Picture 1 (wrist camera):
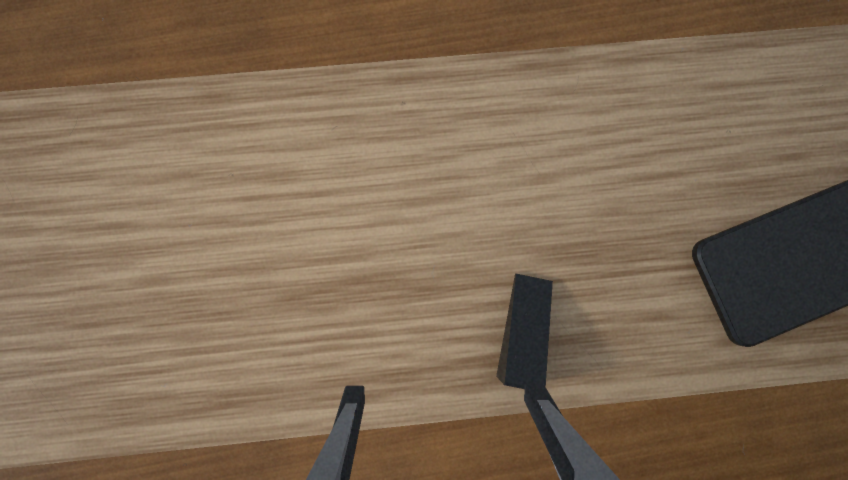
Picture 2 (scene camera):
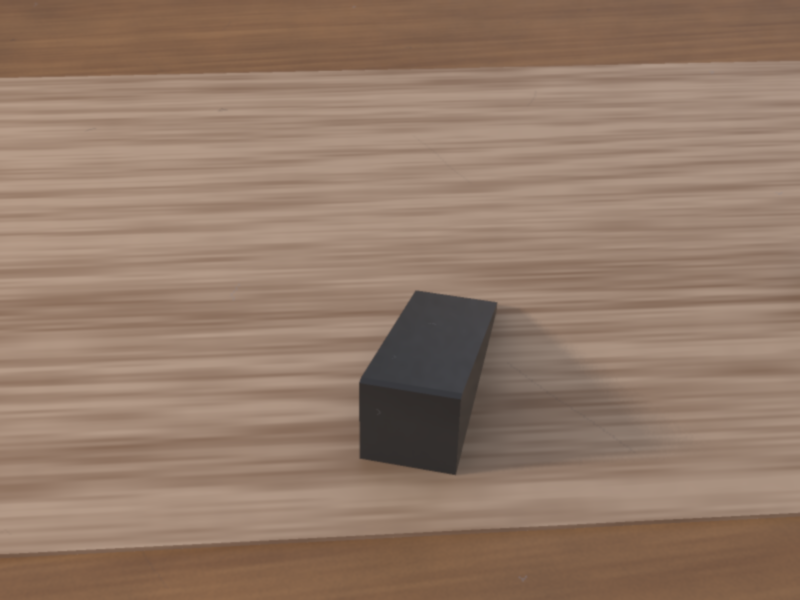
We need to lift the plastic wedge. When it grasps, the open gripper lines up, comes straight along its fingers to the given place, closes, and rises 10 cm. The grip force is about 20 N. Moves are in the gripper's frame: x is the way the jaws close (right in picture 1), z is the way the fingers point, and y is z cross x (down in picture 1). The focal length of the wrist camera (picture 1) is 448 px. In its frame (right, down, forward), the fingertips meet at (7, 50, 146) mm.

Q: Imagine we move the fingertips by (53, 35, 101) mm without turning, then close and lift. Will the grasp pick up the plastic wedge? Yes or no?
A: No

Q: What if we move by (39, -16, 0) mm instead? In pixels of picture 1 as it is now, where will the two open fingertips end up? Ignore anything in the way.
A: (486, 345) and (646, 342)

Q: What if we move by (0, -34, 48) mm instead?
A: (374, 261) and (498, 260)
